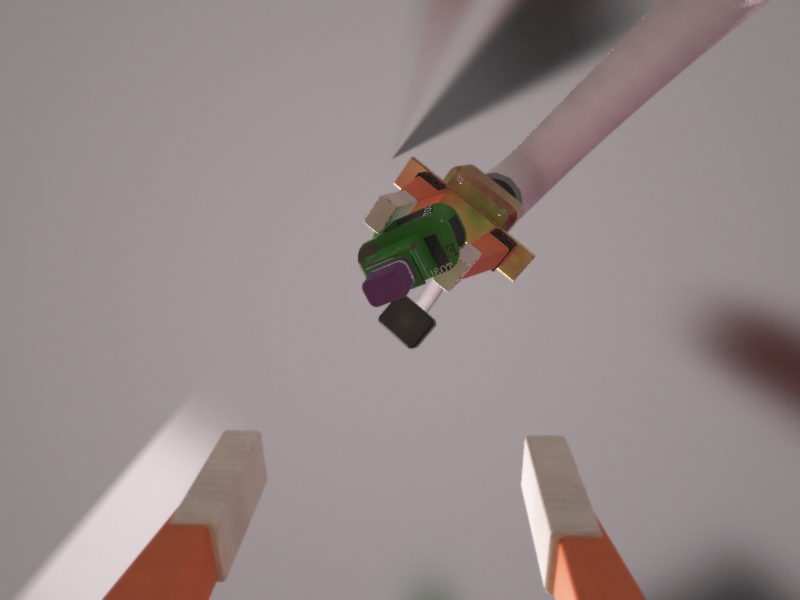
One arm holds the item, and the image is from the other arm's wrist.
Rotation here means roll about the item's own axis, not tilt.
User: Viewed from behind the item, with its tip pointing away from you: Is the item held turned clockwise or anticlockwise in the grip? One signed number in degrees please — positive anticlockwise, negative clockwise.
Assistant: 29.5
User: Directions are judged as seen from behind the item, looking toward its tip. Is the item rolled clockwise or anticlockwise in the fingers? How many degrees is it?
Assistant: anticlockwise, 29.5°
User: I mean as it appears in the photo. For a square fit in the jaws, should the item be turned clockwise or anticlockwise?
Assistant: anticlockwise
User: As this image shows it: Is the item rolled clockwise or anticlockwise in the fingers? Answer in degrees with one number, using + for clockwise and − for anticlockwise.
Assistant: 29.5
